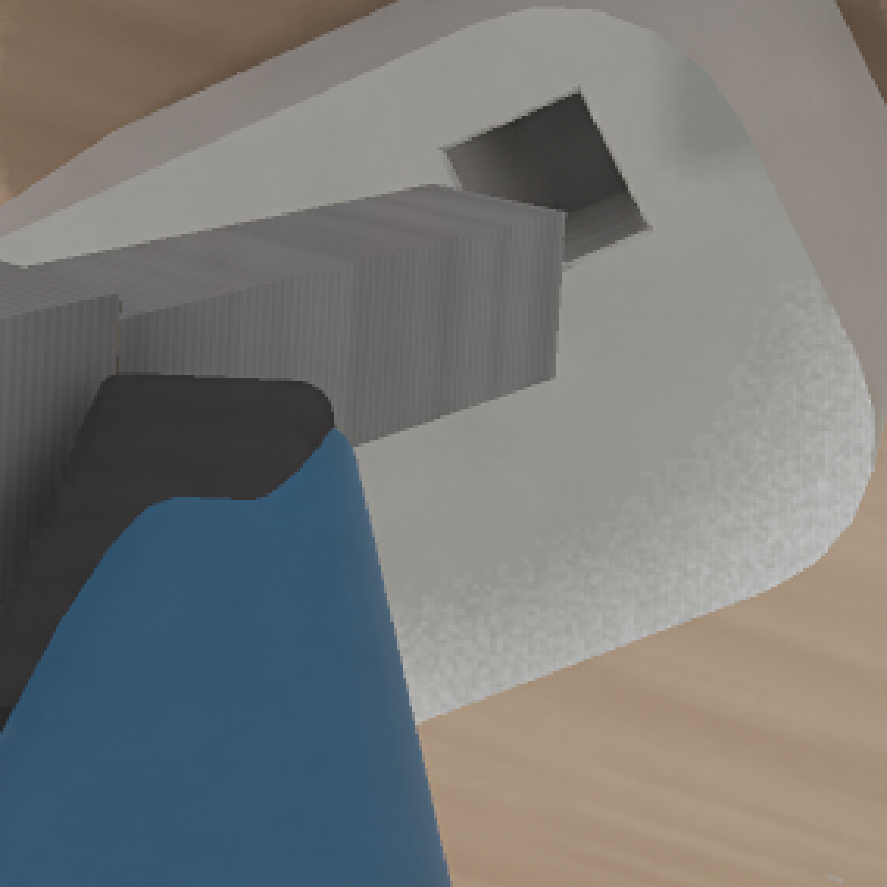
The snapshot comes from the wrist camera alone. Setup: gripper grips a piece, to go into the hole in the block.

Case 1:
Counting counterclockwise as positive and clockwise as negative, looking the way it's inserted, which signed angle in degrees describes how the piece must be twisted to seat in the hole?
28°

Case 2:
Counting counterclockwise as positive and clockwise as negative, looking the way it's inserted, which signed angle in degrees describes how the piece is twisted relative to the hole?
-28°

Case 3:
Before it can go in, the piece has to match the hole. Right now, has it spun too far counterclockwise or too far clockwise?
clockwise

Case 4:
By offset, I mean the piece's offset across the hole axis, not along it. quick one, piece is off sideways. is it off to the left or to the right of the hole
to the right

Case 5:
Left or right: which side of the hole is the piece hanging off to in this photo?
right

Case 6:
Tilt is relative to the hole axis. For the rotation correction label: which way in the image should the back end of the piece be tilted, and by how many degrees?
Right, 22°

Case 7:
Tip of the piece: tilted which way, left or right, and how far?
22° to the right

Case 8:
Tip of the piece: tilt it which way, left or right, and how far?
22° to the left

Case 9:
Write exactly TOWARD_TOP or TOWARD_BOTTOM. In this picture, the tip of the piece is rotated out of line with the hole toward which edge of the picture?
TOWARD_BOTTOM
